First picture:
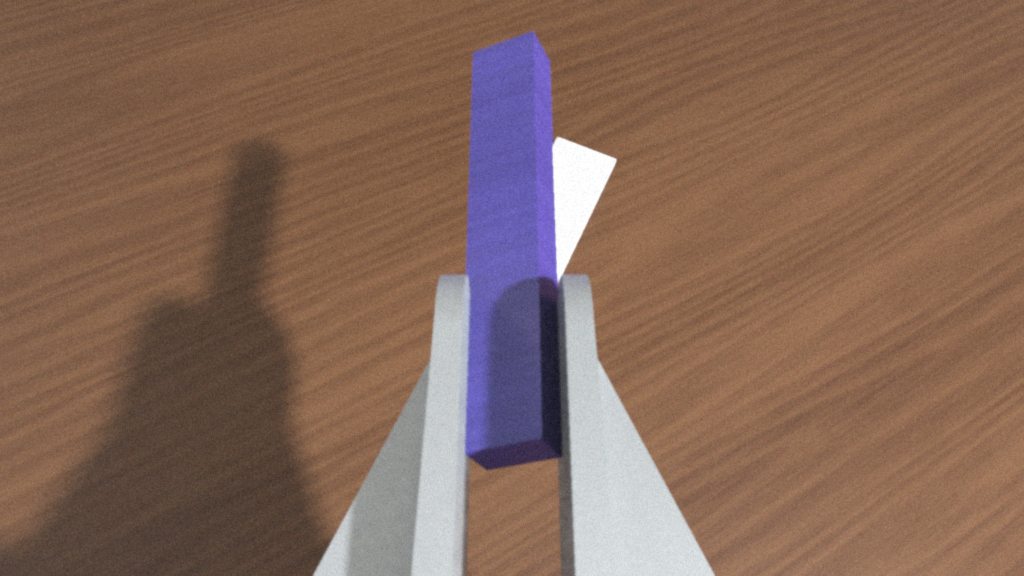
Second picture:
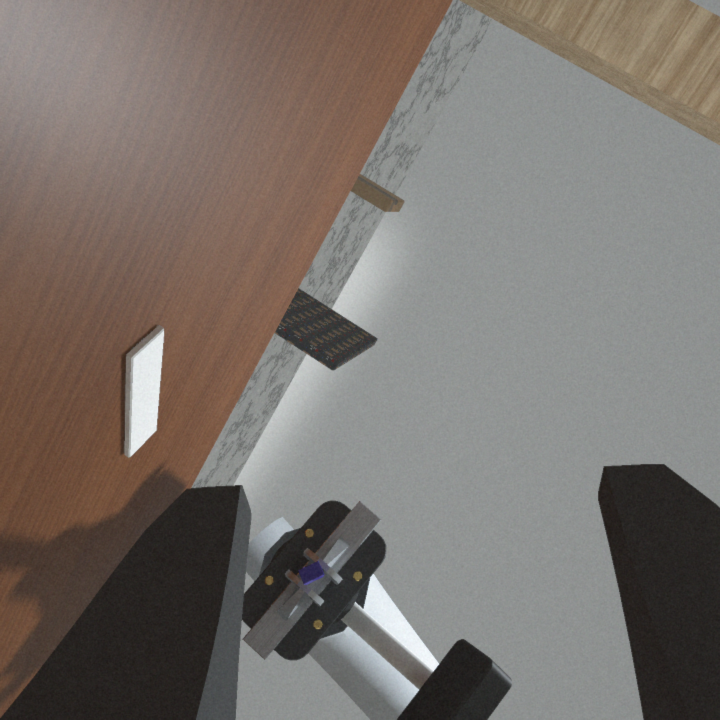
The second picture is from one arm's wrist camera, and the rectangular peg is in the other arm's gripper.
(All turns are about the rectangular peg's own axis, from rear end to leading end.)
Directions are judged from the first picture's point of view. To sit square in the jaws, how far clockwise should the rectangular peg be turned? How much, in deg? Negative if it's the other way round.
24.6

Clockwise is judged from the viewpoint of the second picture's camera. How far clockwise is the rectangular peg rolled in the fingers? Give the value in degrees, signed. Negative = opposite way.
24.6

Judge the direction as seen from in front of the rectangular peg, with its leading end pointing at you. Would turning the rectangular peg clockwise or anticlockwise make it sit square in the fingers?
anticlockwise

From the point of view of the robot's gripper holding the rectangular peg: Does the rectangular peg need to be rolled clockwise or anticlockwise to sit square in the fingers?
clockwise
